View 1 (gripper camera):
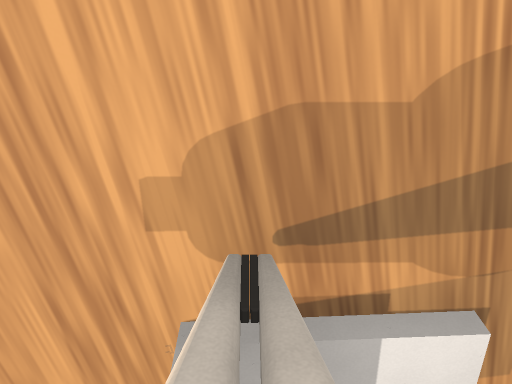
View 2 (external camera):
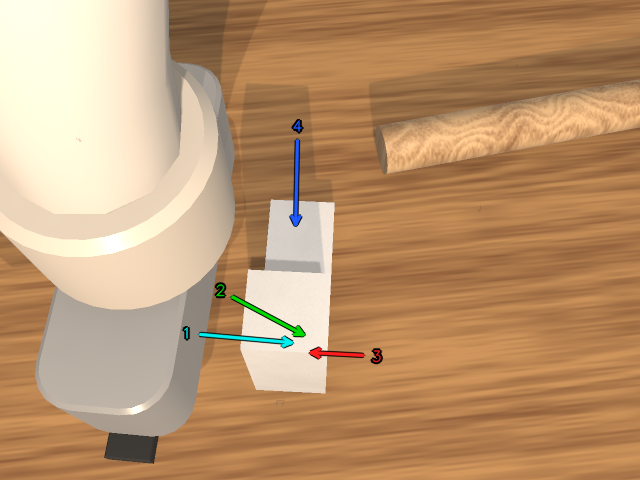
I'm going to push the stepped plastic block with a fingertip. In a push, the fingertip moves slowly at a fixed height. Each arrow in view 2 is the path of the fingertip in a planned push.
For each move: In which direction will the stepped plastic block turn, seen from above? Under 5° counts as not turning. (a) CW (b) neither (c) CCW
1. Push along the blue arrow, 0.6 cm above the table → b
